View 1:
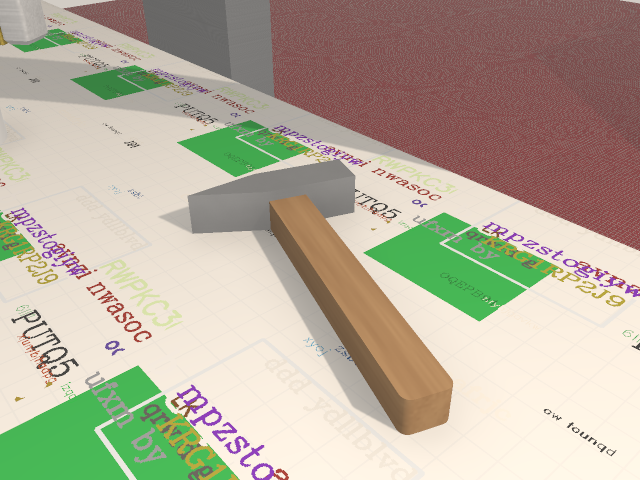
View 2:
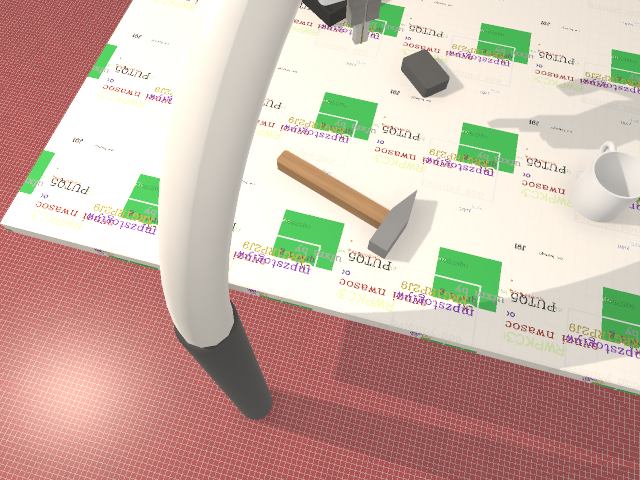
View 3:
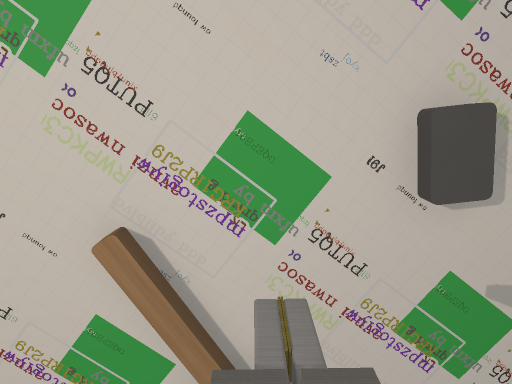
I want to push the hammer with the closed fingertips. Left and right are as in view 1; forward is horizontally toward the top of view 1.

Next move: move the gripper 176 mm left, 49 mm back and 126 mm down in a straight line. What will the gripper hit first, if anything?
Nothing
